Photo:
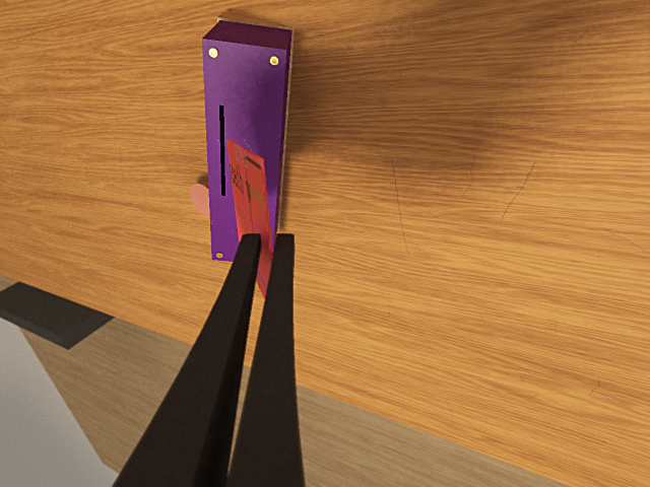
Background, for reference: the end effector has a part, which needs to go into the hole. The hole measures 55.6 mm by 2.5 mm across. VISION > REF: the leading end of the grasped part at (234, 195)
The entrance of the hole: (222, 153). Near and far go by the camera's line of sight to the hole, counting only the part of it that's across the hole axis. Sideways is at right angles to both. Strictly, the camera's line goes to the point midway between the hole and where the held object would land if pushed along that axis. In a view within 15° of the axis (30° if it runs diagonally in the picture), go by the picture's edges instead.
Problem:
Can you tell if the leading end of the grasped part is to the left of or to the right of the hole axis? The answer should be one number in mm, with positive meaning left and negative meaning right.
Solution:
-13
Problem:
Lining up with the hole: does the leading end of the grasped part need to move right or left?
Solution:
Left
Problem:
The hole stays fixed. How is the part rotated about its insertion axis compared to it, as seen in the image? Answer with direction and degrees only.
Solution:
counterclockwise 7 degrees
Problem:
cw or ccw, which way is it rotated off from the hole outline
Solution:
ccw
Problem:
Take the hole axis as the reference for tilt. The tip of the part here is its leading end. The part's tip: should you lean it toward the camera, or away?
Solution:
toward
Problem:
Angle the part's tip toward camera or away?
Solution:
toward
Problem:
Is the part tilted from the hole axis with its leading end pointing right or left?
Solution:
Left
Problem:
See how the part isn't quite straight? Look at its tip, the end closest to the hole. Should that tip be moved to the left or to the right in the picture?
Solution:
Right
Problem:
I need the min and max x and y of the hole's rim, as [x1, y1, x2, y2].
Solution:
[219, 105, 225, 195]
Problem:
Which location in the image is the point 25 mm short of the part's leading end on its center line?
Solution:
(241, 206)
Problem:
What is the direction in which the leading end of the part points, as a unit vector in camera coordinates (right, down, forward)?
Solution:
[-0.32, -0.29, 0.90]
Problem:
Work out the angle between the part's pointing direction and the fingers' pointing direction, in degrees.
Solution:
27
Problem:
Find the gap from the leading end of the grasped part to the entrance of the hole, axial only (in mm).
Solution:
43
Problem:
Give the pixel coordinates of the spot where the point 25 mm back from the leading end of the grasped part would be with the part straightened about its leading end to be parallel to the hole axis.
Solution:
(224, 224)
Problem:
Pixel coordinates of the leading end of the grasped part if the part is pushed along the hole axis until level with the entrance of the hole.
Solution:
(246, 155)
